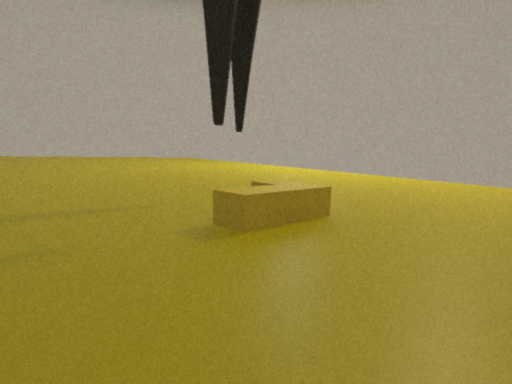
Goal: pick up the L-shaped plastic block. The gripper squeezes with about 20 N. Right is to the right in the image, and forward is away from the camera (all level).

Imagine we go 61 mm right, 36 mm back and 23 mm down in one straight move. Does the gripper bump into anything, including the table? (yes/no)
no
